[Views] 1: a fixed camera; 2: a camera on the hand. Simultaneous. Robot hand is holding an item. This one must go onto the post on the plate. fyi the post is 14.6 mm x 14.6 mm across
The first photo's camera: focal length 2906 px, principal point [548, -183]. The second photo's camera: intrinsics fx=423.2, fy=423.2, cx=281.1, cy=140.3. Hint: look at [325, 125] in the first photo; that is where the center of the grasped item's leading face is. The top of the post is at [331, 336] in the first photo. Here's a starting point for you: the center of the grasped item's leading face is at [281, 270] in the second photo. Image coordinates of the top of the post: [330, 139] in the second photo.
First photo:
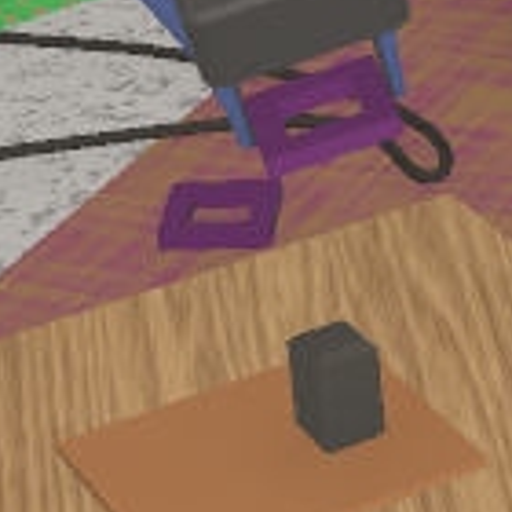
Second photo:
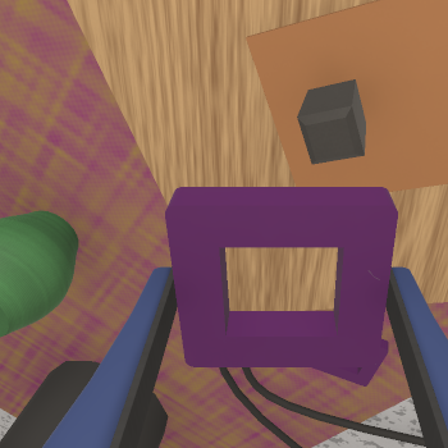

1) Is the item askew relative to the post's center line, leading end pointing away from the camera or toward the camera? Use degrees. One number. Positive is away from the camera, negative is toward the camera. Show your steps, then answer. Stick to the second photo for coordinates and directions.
If it were straight, the item would be seen about 46° from end-on
It's seen about 42° from end-on
Its tail end leans 46 - 42 = 4° toward the camera, so its leading end points away from the camera
So: 4
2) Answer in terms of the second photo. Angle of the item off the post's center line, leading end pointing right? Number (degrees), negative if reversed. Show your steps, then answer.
Leading end at [281, 270]
10 mm back along its center line: [281, 326]
If it were straight, that would be at [266, 327]
The difference has a component of 14.7 px right
At about 7.96 px/mm, that's 14.7 / 7.96 = 1.8 mm
Its tail end leans asin(1.8 / 10) = 10° that way, so its leading end points left
So: -10
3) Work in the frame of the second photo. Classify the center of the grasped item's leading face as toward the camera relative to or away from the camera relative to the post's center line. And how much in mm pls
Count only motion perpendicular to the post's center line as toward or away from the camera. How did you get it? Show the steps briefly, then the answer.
The second photo: leading end at [281, 270], post at [330, 139]
The first photo: leading end at [325, 125], post at [331, 336]
Let g be the gap along the axis, d the offset away from the second photo's camera, and s the offset to the right in the second photo
s ≈ -3.1 mm
In the second photo it looks 20.3 mm out along the axis: 0.46 g + 0.89 d + 0.03 s = 20.3
In the first photo it looks 43.2 mm out along the axis: 0.87 g + 0.5 d + 0.02 s = 43.2
Solving: g = 52.0 mm, d = -4.0 mm
So: toward, 4.0 mm
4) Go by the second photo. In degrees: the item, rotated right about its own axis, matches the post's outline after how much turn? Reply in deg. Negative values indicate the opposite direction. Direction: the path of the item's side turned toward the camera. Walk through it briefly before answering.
Across its leading end, its midline runs from [183, 270] to [379, 270]
Matched to the post, that would run from [190, 292] to [378, 247]
So it's rolled about 17° right
So: -17
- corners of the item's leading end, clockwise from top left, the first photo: [248, 115], [378, 71], [405, 134], [270, 181]
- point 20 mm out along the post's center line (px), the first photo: [323, 254]
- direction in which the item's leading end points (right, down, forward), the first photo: [0.24, 0.88, 0.42]
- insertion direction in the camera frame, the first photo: [0.06, 0.94, 0.35]
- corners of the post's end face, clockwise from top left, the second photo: [305, 125], [345, 117], [355, 154], [316, 160]
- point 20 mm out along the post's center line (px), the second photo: [321, 181]
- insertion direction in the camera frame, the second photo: [0.20, -0.45, 0.87]
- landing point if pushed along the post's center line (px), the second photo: [321, 122]
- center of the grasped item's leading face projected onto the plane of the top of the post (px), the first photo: [346, 345]
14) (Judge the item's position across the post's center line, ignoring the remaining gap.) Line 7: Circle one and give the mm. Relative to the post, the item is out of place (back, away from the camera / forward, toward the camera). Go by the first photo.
Forward, toward the camera, 4.5 mm
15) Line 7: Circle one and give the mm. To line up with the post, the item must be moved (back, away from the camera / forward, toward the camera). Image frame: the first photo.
Back, away from the camera, 4.5 mm
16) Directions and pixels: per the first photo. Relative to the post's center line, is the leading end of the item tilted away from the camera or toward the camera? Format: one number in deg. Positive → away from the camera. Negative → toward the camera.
4
